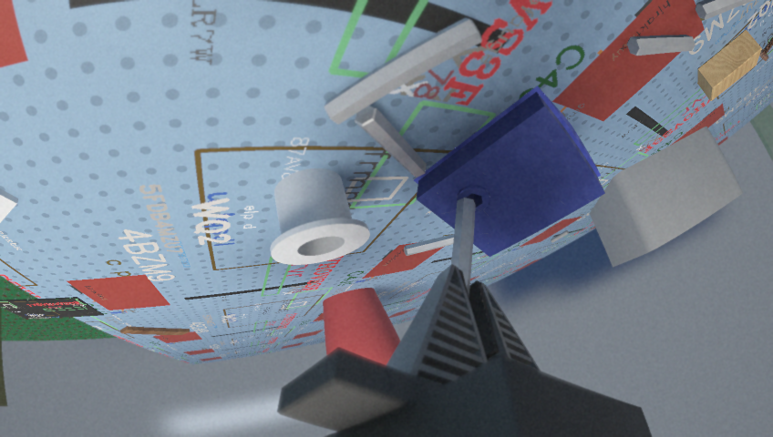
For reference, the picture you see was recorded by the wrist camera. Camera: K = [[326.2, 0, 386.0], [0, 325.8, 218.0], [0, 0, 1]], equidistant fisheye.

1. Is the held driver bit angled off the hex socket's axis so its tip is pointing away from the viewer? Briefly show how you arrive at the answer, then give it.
If it were straight, the held driver bit would be seen about 42° from end-on
It's seen about 56° from end-on
Its rear end leans 56 - 42 = 14° away from the viewer, so its tip points toward the viewer
Answer: No
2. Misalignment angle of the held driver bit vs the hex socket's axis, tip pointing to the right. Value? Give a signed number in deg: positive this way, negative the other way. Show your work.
Tip at (466, 202)
20 mm back along its center line: (462, 249)
If it were straight, that would be at (467, 241)
The difference has a component of 4.5 px to the left
At about 2.85 px/mm, that's 4.5 / 2.85 = 1.6 mm
Its rear end leans asin(1.6 / 20) = 5° that way, so its tip points to the right
Answer: 5
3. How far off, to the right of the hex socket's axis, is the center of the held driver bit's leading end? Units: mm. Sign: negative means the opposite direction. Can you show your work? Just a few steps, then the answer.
Tip at (466, 202), hex socket at (473, 200)
Gap along the axis ≈ 2.5 mm
Pushed straight in, it lands at (466, 197)
Its miss has a component of 7.3 px to the left
Scale that way ≈ 2.53 px/mm
Offset = 7.3 / 2.53 = 2.9 mm
Answer: -2.9
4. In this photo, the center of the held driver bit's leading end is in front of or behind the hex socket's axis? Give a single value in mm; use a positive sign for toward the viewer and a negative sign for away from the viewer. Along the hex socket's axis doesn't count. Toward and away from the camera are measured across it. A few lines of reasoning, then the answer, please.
Tip at (466, 202), hex socket at (473, 200)
Gap along the axis ≈ 2.5 mm
Pushed straight in, it lands at (466, 197)
Its miss has a component of 3.3 px toward the viewer
Scale that way ≈ 1.9 px/mm
Offset = 3.3 / 1.9 = 1.7 mm
Answer: 1.7
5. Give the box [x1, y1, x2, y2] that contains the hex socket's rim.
[464, 193, 482, 207]
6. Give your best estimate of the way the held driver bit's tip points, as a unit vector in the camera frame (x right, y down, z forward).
[0.18, -0.86, 0.48]
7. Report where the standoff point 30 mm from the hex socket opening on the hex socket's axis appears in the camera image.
(475, 261)
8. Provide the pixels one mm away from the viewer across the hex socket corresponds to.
1.9
